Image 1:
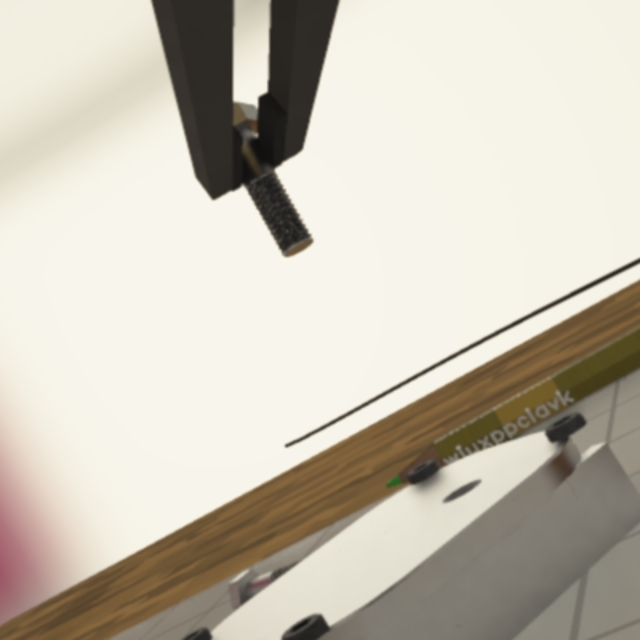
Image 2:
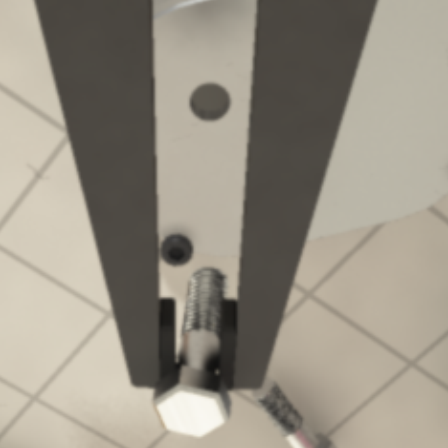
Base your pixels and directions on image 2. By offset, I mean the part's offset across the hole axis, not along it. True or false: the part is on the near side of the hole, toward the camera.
False
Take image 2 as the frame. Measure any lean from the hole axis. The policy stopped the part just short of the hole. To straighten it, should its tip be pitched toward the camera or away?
Its tip should be pitched away from the camera.
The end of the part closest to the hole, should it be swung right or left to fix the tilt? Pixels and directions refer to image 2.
It should be swung left.
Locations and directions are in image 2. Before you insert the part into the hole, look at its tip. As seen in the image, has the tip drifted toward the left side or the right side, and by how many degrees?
The right side, 5 degrees
